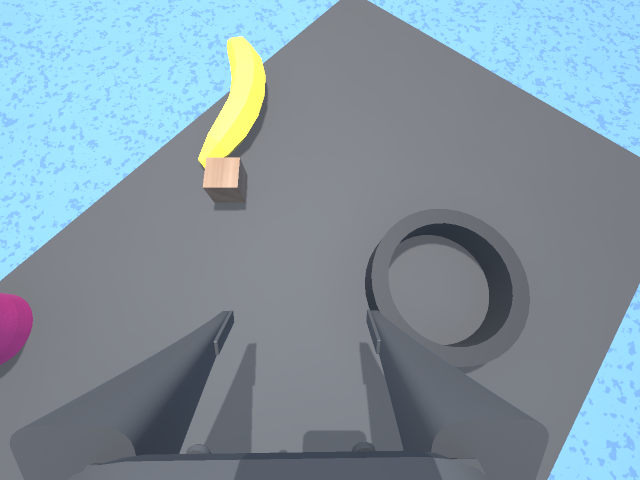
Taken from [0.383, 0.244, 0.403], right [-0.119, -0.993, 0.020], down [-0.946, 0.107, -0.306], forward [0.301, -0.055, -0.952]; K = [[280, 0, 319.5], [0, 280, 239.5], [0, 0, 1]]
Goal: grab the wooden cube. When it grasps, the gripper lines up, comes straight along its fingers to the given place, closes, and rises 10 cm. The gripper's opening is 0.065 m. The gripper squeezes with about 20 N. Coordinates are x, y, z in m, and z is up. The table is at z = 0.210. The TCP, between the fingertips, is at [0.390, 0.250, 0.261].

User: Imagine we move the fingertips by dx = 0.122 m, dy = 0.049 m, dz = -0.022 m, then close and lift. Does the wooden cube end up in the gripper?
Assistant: No.

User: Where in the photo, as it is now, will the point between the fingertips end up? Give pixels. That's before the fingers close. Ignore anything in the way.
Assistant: [214, 143]

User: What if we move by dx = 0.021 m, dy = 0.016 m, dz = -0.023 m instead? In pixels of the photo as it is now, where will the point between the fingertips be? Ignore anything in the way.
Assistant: [271, 284]

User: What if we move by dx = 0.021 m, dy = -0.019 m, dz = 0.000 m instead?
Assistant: [332, 268]

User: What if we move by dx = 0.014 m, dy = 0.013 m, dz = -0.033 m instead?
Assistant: [279, 297]

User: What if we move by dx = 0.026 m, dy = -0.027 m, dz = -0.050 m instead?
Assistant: [338, 275]
